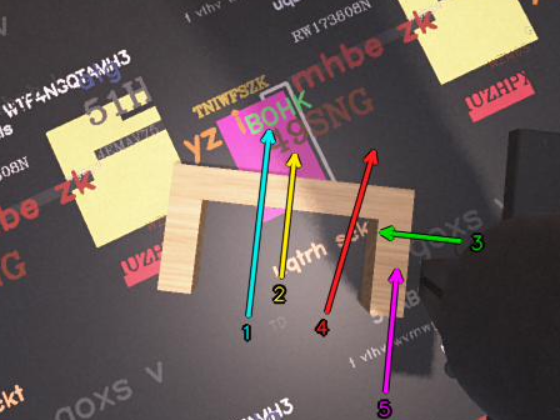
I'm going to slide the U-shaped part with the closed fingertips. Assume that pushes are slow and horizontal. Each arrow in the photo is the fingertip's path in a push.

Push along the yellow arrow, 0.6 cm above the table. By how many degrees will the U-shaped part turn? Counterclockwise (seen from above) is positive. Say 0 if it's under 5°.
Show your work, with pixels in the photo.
The push goes from (281, 276) to (294, 155).
In the photo, it goes mostly up.
The center of mass is at (288, 219).
The push's line passes through the center of mass.
Pushing up, through the center of mass, slides it with almost no turn.
Answer: 0
